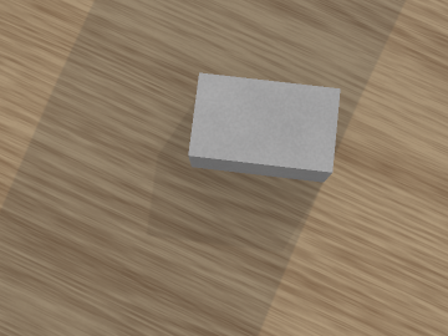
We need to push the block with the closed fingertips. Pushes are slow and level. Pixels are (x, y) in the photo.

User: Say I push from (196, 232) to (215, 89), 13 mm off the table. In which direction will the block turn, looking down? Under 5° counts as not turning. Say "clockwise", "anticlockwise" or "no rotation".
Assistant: clockwise
